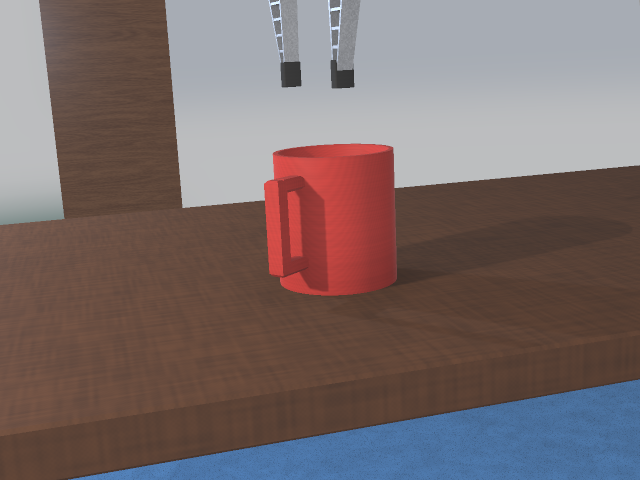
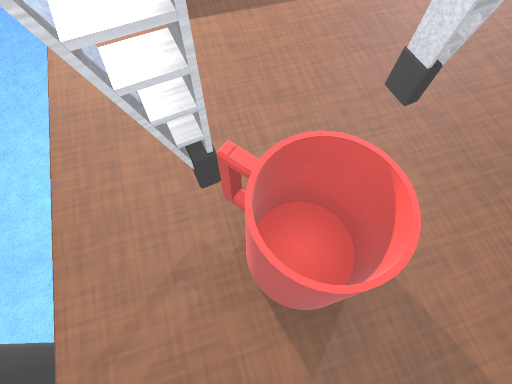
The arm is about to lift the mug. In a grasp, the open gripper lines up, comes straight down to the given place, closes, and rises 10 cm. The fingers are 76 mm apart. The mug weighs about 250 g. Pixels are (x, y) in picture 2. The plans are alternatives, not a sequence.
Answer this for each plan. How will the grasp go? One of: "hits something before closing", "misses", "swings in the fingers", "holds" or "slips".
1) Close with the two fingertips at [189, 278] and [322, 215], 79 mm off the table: holds
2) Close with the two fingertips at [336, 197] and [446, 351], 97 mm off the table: misses
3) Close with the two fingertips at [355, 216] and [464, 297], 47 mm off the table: holds
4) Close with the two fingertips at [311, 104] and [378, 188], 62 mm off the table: hits something before closing
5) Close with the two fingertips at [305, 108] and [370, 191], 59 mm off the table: hits something before closing
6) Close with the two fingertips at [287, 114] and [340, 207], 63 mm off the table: holds
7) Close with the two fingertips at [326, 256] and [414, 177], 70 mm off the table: holds
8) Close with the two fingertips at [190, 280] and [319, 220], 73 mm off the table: holds
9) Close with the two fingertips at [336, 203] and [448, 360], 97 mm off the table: misses
